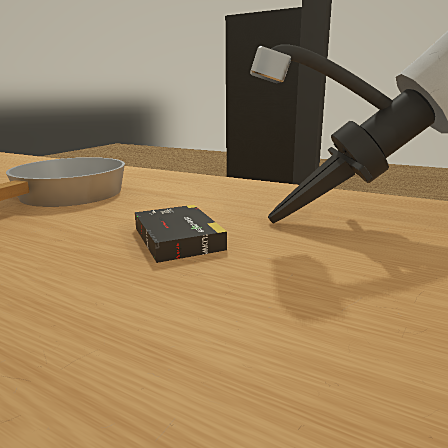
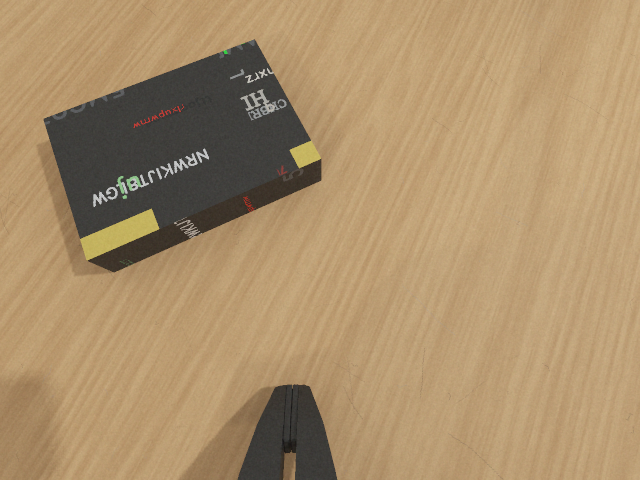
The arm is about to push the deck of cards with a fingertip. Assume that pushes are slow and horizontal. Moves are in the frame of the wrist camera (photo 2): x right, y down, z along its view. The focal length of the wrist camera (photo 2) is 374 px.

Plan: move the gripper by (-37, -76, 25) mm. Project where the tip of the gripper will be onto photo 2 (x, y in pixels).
(208, 186)

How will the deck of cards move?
It slides along with almost no turn.

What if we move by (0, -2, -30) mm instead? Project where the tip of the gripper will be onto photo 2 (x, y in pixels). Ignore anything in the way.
(285, 426)
